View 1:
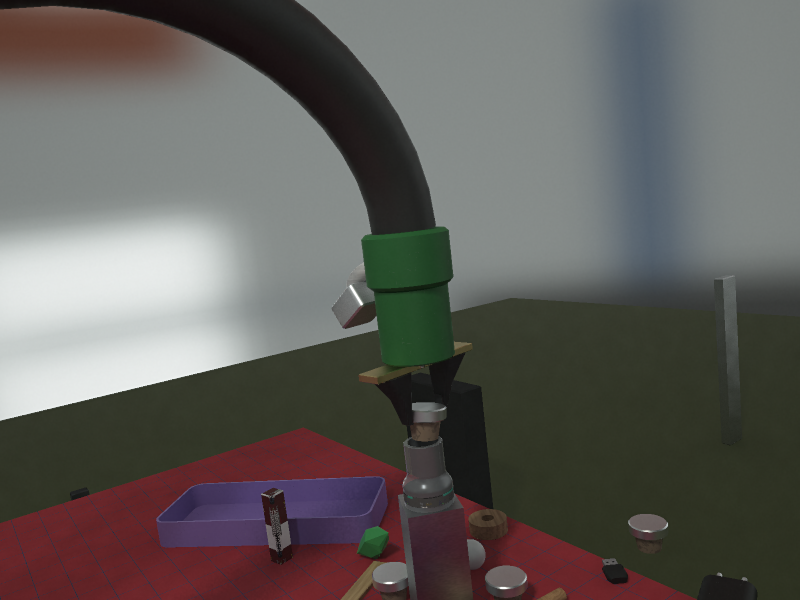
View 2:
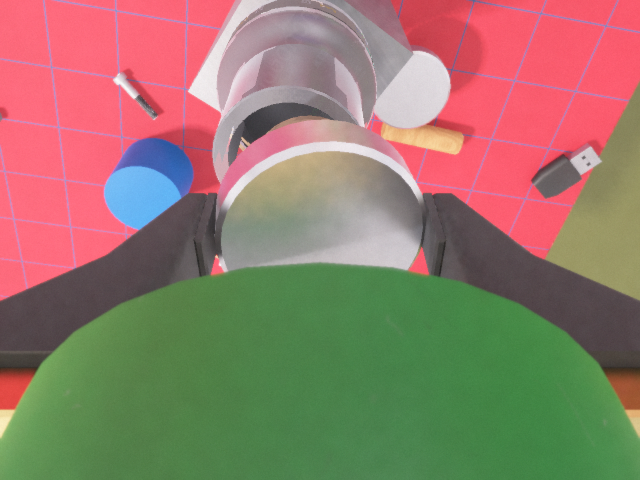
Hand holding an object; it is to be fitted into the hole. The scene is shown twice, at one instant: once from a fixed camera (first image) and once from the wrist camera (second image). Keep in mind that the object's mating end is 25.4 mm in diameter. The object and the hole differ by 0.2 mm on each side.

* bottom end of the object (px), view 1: (425, 437)
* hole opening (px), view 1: (422, 441)
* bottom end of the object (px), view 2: (306, 165)
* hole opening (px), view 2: (290, 162)
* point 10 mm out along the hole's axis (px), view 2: (288, 187)
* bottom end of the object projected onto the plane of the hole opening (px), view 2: (306, 161)
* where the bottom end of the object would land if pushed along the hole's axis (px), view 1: (425, 439)
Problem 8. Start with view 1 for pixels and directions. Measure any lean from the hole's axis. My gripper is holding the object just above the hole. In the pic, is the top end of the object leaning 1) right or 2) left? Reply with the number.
1
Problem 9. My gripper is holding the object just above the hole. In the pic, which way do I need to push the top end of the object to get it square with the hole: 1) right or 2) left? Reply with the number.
2
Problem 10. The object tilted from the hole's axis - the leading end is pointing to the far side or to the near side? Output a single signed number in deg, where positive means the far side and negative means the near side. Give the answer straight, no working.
-5
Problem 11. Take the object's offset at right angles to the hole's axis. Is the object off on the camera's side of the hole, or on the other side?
the other side
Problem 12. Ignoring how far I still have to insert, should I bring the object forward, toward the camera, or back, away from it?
I should bring it forward.
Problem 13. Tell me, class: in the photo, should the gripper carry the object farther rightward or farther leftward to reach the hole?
It should carry it farther leftward.
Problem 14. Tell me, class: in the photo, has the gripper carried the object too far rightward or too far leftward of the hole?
It has carried it too far rightward.
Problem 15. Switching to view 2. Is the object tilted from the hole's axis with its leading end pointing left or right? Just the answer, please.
left
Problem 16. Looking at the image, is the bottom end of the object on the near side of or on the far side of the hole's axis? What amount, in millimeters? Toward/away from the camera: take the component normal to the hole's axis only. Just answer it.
near side, 0.3 mm
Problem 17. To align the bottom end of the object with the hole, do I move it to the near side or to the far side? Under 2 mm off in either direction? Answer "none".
none
